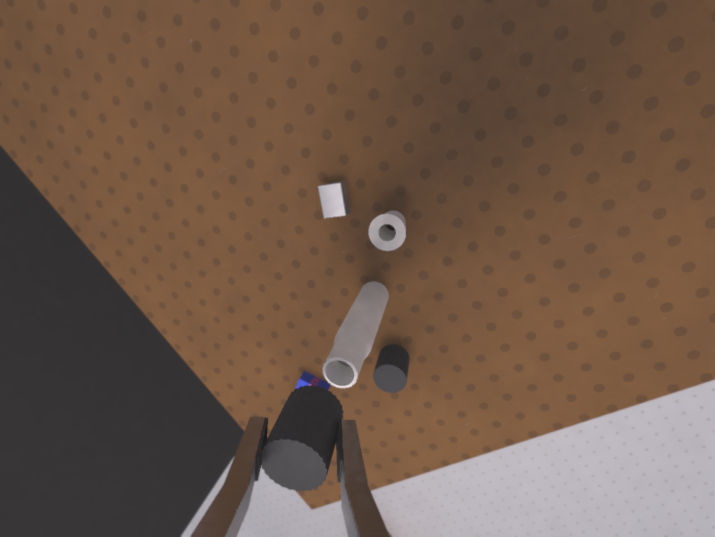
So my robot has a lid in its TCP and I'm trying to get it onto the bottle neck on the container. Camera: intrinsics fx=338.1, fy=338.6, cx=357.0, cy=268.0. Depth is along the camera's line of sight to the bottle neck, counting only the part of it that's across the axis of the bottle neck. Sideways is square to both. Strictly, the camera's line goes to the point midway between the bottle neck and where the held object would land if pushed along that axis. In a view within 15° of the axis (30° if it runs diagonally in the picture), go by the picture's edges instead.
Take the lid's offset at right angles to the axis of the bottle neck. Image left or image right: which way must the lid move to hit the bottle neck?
Image right
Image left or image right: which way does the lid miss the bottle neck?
Image left
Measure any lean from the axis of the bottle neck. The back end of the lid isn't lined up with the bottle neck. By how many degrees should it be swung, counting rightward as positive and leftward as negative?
-3°
